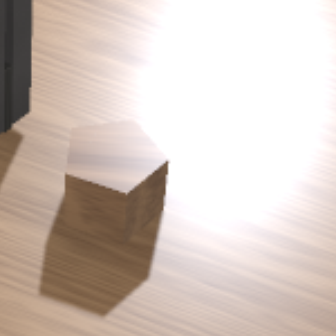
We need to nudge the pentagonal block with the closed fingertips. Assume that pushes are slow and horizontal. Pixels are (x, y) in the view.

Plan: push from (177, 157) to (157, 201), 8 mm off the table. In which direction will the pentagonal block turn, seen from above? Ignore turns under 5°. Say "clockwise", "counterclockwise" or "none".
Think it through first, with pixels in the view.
In the view, it goes mostly down.
The center of mass is at (111, 180). Projected to the push's height, it's at (110, 192).
The push's line passes right of the center of mass.
Pushing down, right of the center of mass, turns it clockwise.
Answer: clockwise
